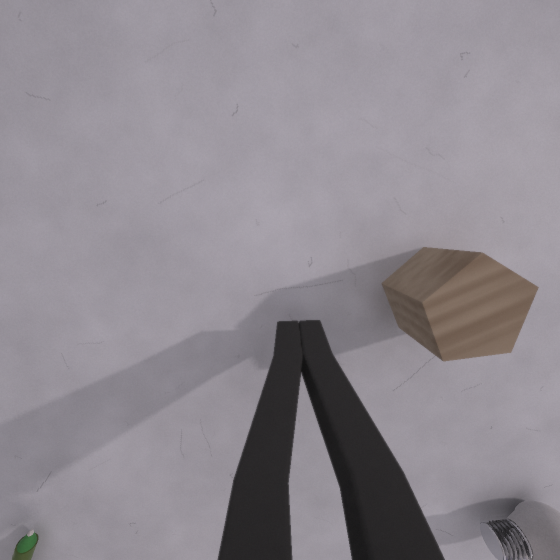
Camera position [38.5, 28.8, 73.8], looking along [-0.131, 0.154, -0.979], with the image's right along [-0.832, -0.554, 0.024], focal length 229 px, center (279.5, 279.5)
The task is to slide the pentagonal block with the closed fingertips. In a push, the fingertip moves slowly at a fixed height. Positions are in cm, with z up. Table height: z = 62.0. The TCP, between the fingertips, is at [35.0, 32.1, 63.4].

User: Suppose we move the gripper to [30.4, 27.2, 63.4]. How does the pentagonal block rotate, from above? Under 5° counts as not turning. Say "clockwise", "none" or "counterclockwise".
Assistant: none

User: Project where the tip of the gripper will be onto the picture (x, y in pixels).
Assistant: [434, 301]

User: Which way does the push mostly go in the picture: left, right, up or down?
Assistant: right
